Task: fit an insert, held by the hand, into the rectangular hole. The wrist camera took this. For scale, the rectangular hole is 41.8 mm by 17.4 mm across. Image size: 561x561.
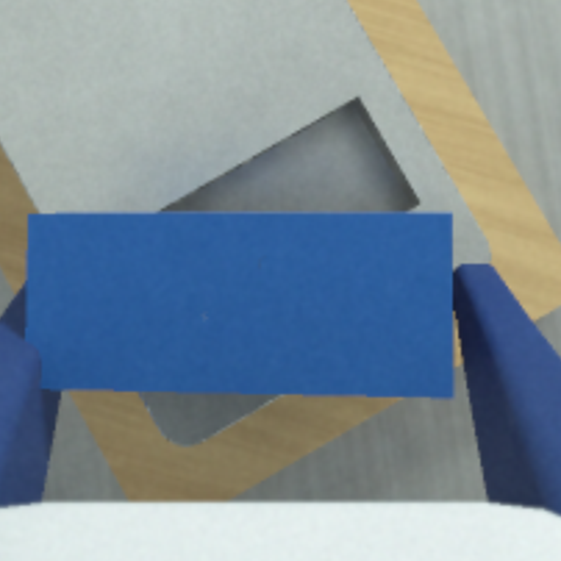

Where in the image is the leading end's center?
x=293, y=277
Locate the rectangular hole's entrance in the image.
x=260, y=224
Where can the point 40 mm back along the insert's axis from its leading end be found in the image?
x=243, y=298
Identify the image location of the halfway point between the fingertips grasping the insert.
x=264, y=279
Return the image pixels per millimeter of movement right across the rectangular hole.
7.2
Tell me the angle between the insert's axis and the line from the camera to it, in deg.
8 deg
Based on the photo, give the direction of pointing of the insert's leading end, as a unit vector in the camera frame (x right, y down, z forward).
[0.15, 0.09, 0.98]
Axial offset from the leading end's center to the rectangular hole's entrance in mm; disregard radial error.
Unclear when looking along the axis: probably 7 to 26 mm. A look from the side would help.
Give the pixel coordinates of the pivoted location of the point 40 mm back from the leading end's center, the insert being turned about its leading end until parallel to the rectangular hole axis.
x=302, y=301
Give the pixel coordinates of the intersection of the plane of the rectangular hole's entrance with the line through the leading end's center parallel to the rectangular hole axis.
x=291, y=273
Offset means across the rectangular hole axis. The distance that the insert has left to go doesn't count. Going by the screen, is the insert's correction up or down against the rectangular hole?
The correction is up on the screen.
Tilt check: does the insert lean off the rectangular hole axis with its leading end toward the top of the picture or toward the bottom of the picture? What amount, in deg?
0 deg
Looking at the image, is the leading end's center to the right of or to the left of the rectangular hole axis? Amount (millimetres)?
Right, 4.4 mm
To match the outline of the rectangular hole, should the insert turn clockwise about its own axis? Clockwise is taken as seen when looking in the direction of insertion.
No
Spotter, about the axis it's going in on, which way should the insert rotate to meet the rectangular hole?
Counterclockwise
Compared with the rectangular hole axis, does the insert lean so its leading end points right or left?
Right
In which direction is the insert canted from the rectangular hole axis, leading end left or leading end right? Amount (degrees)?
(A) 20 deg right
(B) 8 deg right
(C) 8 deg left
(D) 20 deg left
B
